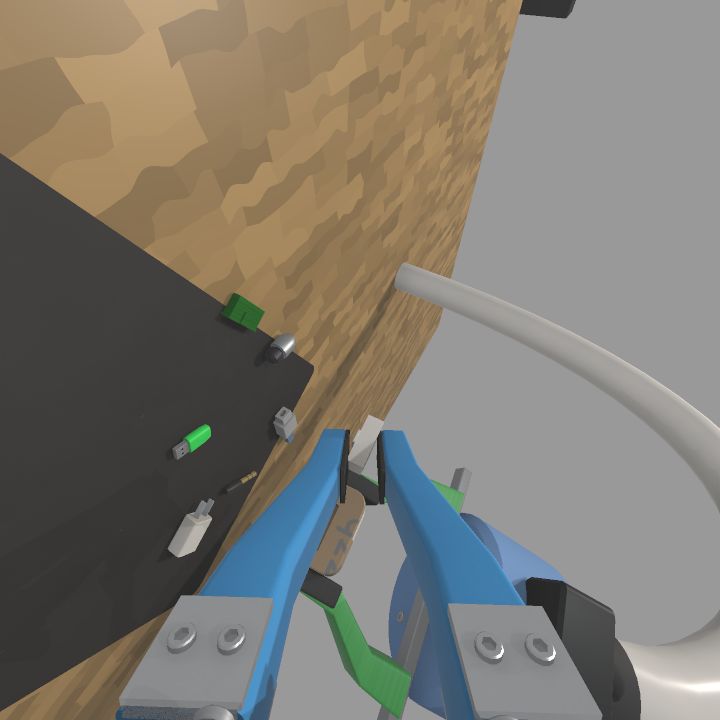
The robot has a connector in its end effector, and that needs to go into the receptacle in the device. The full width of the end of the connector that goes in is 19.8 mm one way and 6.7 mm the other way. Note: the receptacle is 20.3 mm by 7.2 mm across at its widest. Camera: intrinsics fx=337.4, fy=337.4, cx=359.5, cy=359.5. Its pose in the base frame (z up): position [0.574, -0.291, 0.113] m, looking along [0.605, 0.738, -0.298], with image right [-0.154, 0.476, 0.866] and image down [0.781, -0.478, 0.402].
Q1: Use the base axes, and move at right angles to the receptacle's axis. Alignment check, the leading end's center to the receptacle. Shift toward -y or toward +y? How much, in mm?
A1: -y, 30.5 mm
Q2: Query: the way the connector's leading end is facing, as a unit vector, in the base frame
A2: [0.94, 0.33, -0.09]
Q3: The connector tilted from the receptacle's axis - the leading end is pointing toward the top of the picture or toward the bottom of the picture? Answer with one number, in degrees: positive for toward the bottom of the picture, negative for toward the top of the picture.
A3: -2
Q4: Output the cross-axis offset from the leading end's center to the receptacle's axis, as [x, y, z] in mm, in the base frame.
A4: [10.8, -30.5, -2.6]
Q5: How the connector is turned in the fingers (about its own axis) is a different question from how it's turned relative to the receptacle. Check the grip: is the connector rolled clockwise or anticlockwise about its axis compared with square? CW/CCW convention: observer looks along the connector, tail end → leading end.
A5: Clockwise
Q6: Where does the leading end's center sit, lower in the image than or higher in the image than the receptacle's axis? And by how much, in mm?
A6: Higher, 26.7 mm
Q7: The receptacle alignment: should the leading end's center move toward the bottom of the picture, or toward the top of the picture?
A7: Down
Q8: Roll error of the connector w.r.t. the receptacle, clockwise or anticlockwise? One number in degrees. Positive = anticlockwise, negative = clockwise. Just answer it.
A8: +1
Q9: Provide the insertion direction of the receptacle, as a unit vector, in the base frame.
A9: [0.94, 0.33, -0.01]
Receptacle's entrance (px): (321, 523)
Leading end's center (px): (363, 451)
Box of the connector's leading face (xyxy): [346, 429, 378, 475]
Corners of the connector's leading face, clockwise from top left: (365, 429), (378, 435), (360, 475), (346, 468)
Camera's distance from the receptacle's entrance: 16.7 cm
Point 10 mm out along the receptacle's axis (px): (319, 519)
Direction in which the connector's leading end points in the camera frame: [-0.06, 0.54, 0.84]
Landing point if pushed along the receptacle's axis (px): (363, 463)
